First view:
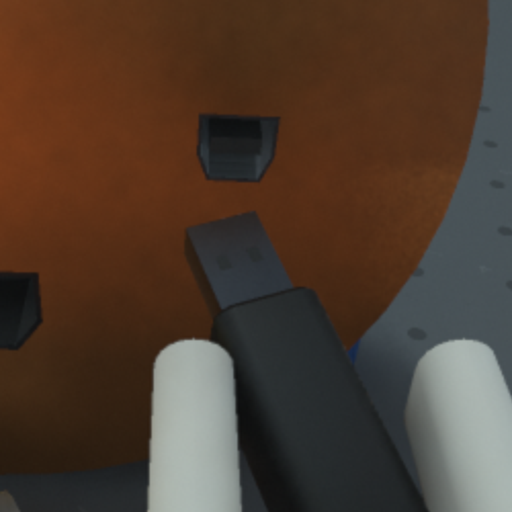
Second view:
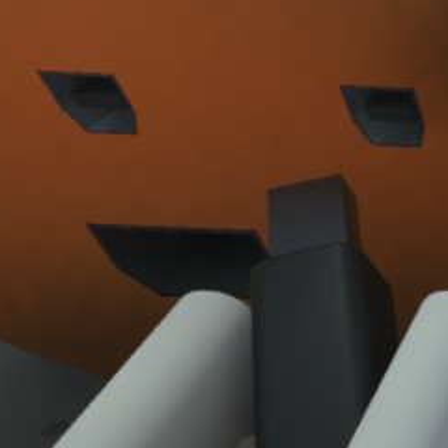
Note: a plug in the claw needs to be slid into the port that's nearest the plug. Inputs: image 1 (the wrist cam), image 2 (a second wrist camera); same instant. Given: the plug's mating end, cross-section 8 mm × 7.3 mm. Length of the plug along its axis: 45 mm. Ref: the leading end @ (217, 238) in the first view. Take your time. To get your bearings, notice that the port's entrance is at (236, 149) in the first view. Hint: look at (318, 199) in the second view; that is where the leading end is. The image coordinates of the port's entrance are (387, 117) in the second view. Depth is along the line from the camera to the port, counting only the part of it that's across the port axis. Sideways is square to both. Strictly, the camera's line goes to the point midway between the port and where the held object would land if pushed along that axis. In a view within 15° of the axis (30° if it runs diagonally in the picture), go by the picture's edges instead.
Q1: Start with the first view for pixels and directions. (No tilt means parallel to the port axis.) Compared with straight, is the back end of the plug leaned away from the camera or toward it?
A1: Away from the camera
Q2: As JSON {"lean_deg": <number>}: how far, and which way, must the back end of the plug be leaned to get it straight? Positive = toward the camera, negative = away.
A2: {"lean_deg": 20}
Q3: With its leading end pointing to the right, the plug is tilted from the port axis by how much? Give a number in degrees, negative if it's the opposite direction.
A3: -18
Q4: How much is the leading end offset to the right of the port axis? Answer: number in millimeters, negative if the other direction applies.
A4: -3
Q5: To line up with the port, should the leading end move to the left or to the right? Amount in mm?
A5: 3 mm right
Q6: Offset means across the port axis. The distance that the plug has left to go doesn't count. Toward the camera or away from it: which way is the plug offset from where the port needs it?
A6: Away
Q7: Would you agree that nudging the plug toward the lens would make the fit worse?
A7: No
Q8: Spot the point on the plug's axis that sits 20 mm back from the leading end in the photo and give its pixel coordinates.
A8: (287, 390)
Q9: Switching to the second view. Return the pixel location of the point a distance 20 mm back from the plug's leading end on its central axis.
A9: (329, 337)
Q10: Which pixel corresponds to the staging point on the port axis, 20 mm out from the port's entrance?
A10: (321, 202)
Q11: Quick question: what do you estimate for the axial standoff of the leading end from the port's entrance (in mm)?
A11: 16
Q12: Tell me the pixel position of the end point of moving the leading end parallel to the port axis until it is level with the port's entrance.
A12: (372, 130)
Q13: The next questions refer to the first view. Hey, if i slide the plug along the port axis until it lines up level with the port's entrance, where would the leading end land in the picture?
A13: (213, 163)
